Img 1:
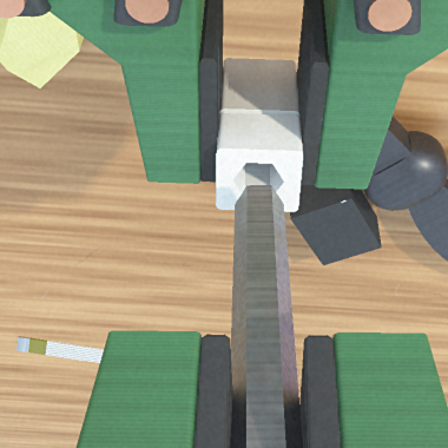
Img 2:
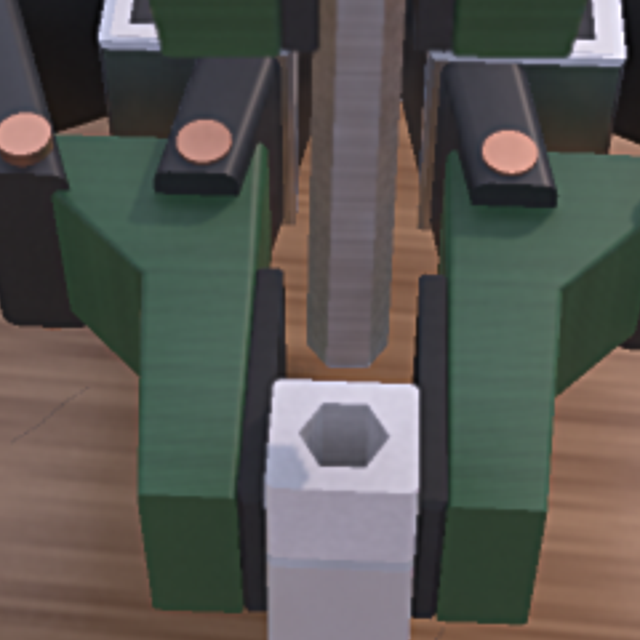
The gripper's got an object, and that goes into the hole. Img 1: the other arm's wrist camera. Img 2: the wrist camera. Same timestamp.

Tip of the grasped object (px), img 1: (259, 202)
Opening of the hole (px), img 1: (258, 181)
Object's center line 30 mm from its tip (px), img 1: (263, 380)
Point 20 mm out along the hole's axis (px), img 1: (258, 295)
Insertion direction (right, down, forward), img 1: [0.01, -0.59, 0.81]
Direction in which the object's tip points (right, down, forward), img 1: [0.00, -0.45, 0.89]
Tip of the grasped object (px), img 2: (347, 347)
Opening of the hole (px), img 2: (344, 434)
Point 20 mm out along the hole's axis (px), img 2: (348, 235)
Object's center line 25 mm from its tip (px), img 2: (358, 40)
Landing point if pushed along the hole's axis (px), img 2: (345, 411)
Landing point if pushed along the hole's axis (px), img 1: (259, 167)

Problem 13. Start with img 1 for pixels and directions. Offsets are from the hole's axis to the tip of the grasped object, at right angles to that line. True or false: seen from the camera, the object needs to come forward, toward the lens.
False

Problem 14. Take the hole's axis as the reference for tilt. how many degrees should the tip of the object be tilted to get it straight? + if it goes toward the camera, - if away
+9°

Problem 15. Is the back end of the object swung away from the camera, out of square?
No

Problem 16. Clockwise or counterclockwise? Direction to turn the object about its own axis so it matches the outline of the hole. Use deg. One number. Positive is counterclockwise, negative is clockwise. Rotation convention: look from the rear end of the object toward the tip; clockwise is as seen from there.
-2

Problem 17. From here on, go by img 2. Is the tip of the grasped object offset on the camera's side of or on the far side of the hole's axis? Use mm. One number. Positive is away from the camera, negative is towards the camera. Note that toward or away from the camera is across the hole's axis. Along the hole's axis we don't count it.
2.1

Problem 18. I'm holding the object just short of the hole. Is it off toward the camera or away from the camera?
It's off away from the camera.
